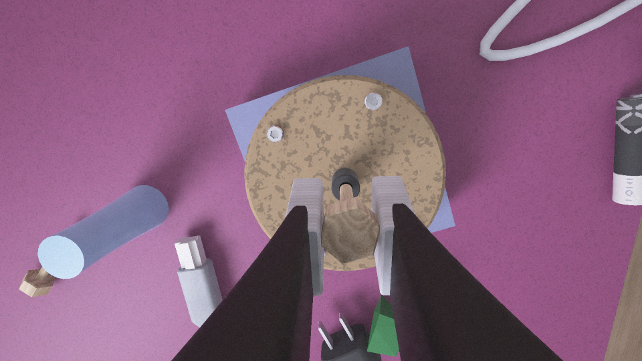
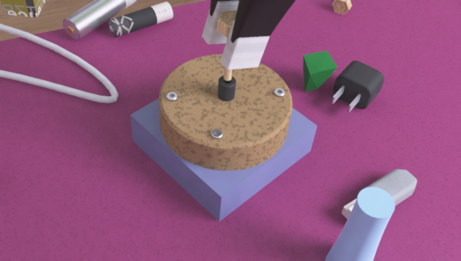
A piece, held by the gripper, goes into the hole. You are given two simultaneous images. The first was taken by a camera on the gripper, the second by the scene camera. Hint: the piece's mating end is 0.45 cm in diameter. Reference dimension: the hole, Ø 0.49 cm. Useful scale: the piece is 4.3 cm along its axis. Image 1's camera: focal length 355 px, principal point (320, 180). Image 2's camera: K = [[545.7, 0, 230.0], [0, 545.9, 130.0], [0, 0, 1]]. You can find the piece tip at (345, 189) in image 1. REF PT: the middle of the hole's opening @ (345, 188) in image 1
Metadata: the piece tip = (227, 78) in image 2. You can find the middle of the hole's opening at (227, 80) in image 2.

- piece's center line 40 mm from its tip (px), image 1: (349, 232)
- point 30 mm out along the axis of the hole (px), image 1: (348, 216)
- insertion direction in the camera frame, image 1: [0.04, -0.24, 0.97]
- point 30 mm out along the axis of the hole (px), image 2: (230, 39)
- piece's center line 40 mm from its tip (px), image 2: (232, 21)
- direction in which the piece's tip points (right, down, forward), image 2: [-0.06, 0.67, 0.74]
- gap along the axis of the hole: 1.4 mm
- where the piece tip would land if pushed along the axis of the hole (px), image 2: (227, 80)
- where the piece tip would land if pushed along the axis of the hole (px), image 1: (345, 188)

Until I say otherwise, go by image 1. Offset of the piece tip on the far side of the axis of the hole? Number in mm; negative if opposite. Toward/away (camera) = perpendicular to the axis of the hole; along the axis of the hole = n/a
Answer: 0.0

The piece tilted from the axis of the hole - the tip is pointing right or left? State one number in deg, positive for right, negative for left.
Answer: 0
